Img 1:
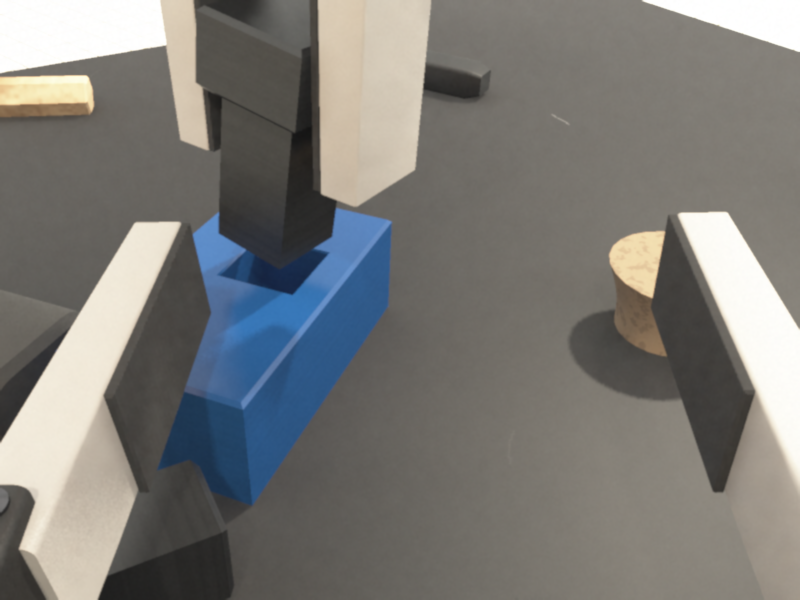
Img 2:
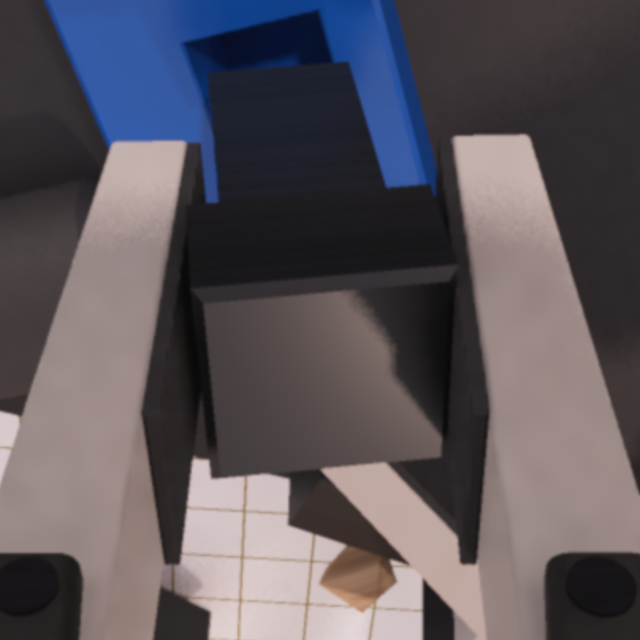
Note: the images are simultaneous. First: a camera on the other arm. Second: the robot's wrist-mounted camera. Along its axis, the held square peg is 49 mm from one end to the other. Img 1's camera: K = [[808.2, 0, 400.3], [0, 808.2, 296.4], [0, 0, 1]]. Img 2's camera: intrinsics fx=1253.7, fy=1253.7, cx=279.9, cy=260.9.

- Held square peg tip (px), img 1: (275, 239)
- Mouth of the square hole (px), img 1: (274, 263)
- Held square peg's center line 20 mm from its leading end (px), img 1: (282, 156)
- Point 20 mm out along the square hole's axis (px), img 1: (270, 181)
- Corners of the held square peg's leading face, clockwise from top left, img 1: (226, 238), (273, 212), (324, 241), (278, 269)
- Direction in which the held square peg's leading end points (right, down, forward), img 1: [-0.16, 0.77, 0.61]
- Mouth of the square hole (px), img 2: (269, 88)
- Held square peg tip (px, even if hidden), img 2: (280, 124)
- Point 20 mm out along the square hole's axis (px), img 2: (262, 175)
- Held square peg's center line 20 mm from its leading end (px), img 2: (297, 213)
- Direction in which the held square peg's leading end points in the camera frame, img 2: [-0.09, -0.59, 0.80]
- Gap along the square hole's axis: 7.2 mm
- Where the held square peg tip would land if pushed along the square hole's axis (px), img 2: (282, 94)
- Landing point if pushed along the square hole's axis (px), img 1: (277, 267)

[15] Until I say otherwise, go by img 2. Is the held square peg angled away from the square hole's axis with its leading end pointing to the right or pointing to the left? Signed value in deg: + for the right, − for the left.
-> -7

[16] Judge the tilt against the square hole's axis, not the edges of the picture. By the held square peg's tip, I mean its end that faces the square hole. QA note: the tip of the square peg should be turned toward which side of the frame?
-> Right

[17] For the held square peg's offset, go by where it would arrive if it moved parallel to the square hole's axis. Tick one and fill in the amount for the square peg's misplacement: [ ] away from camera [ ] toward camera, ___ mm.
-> Away from camera, 0.8 mm

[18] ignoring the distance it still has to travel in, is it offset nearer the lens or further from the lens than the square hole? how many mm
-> further from the lens, 0.8 mm

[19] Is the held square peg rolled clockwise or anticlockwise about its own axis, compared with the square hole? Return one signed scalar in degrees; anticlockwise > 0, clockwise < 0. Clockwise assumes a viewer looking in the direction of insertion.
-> -14

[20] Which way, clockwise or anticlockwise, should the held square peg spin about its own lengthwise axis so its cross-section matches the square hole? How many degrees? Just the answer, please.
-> 14° anticlockwise

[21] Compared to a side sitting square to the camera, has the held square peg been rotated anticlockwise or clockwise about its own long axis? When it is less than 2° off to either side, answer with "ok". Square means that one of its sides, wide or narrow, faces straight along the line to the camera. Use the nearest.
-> Clockwise

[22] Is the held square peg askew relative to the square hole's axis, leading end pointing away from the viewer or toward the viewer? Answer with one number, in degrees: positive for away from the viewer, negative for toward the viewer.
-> 2

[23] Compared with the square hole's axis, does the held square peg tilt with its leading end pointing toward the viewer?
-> No

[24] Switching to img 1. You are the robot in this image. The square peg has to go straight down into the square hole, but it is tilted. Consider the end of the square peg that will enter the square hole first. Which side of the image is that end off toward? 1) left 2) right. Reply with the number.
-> 1

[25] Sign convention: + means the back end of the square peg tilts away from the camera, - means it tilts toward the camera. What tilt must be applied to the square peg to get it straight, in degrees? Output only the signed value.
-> +4
